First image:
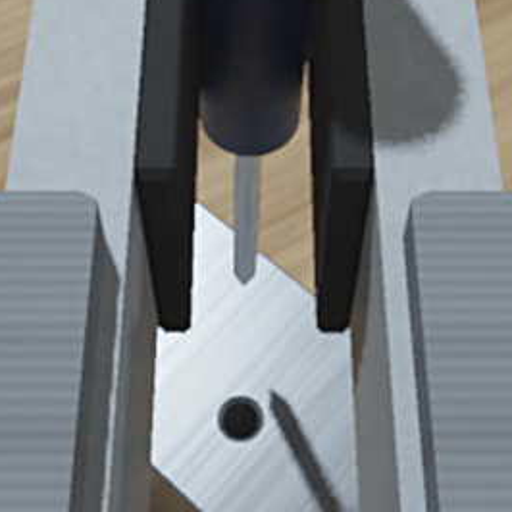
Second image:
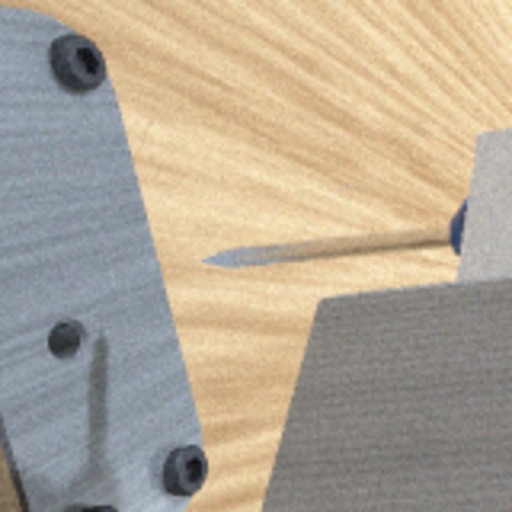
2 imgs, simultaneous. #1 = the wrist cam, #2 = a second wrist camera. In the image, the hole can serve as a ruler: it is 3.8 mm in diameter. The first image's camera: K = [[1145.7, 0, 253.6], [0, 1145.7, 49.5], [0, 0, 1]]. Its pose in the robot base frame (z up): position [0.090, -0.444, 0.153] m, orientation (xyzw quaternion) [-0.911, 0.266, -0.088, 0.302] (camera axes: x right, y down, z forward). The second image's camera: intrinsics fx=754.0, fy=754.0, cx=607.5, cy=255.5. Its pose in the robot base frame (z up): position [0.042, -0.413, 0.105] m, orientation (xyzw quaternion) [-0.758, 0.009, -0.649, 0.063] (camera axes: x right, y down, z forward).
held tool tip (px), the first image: (244, 285)
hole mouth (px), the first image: (240, 418)
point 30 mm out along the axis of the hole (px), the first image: (237, 290)
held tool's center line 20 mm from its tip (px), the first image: (247, 182)
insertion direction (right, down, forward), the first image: [0.00, 0.60, 0.80]
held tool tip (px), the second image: (202, 261)
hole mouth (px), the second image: (68, 341)
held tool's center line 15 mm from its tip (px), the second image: (332, 248)
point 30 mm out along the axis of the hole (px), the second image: (339, 313)
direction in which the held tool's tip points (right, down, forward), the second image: [-0.99, 0.09, 0.13]
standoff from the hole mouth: 11.8 mm
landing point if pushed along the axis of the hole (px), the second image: (106, 272)
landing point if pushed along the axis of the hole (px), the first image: (244, 334)
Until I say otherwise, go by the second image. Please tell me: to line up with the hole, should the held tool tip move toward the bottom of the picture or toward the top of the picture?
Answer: down
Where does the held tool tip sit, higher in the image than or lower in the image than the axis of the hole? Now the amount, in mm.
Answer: 6.8 mm higher
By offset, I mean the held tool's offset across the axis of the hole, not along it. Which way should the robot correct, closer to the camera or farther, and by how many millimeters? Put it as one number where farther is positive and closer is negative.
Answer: -5.8 mm
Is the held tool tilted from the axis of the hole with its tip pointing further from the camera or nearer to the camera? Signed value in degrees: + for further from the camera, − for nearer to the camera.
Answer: -1
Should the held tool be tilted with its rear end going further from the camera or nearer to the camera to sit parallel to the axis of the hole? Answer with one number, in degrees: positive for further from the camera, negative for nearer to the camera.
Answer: -1
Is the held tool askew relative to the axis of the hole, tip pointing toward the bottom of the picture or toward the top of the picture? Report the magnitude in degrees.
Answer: 1 degree up
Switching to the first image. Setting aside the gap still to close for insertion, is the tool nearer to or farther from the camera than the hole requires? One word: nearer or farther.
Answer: farther
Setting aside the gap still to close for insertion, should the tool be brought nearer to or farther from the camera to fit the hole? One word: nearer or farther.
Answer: nearer
